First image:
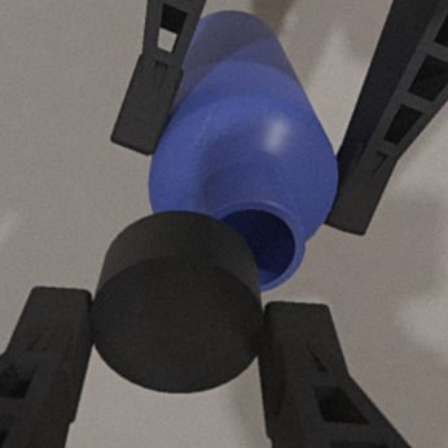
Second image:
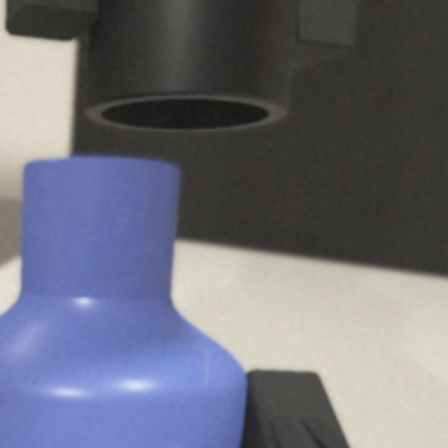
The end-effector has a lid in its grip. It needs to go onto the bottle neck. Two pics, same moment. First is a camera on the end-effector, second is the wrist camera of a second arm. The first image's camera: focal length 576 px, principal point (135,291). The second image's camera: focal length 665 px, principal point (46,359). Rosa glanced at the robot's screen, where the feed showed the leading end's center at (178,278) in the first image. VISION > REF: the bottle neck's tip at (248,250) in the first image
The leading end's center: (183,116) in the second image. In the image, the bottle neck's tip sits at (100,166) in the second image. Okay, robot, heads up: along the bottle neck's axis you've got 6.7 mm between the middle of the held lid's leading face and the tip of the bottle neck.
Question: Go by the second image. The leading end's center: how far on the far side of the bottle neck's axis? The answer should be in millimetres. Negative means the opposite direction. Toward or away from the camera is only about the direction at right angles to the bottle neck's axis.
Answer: +6.1

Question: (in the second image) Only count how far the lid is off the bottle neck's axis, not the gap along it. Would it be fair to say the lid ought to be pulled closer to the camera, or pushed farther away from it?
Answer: pulled
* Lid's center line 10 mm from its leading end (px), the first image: (176,317)
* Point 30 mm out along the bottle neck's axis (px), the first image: (264,377)
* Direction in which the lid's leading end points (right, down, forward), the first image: [0.10, -0.57, 0.82]
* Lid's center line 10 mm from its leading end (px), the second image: (189,27)
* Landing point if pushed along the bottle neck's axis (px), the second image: (179,173)
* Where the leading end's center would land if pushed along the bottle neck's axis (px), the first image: (180,256)

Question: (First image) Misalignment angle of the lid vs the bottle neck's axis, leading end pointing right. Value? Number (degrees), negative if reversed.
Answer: 0
